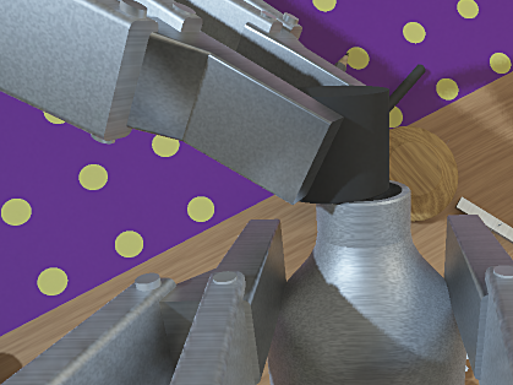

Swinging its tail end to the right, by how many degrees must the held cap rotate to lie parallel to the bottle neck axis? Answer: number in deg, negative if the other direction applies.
0
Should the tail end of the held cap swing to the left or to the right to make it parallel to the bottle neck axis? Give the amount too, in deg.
0 degrees
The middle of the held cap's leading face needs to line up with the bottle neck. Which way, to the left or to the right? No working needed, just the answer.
right
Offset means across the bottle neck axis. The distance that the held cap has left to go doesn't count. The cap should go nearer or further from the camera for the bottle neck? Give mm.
Nearer, 2.4 mm.
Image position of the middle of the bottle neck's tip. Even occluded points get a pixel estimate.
(363, 189)
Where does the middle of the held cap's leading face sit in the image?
(333, 187)
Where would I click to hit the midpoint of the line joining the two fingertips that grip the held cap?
(345, 145)
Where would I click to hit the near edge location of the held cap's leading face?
(332, 204)
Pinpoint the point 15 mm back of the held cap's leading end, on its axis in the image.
(330, 127)
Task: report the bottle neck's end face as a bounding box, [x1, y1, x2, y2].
[317, 178, 409, 203]
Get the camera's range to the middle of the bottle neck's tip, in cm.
12.9 cm
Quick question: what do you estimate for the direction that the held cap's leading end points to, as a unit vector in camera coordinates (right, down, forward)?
[0.02, 0.92, 0.39]
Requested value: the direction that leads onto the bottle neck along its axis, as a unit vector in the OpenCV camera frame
[0.02, 0.92, 0.39]
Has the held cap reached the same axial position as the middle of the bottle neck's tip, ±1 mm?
yes
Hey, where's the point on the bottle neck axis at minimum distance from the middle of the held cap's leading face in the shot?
(362, 189)
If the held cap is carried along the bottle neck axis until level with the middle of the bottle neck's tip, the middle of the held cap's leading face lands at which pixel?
(333, 188)
